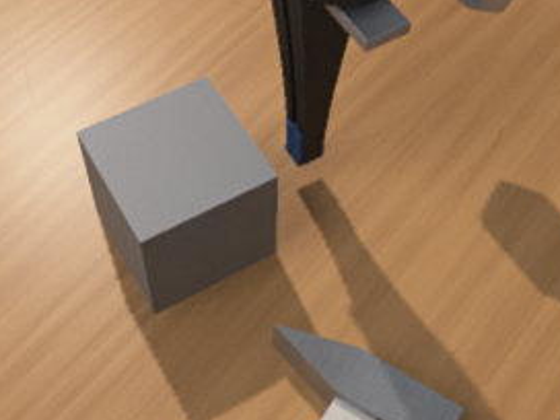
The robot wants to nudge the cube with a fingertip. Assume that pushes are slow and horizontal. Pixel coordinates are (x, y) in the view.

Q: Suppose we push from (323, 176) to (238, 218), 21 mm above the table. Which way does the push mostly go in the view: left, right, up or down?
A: left

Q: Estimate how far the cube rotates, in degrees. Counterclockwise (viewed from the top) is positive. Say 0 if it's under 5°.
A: -10
